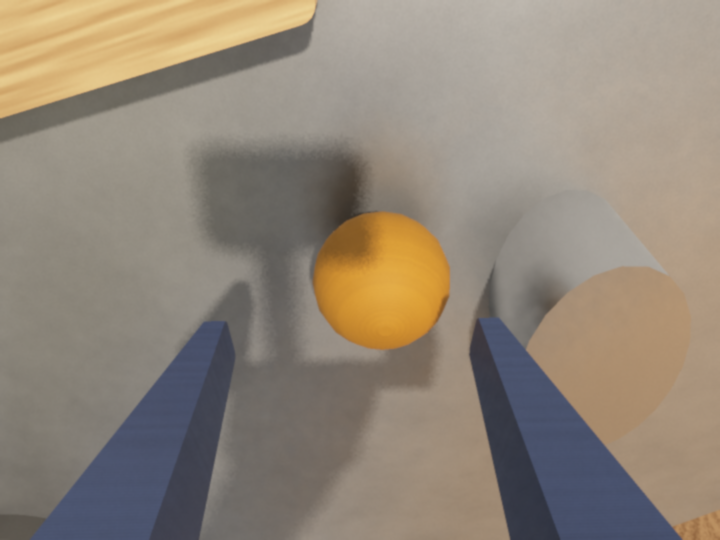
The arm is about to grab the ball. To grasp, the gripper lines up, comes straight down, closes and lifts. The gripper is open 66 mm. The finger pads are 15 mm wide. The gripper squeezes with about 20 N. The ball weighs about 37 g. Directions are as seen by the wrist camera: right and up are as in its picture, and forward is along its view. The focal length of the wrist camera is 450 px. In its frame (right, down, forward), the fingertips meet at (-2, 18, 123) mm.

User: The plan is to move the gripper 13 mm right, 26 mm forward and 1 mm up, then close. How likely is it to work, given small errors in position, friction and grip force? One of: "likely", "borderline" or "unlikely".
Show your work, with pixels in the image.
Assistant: Open fingertips: (292, 321) and (492, 319)
Their height above the table: 44 mm
Way in: clear.
The fingers overlap it by 5 mm from their tips.
They meet a corner or a slope.
That's too steep for friction to hold.
Answer: unlikely
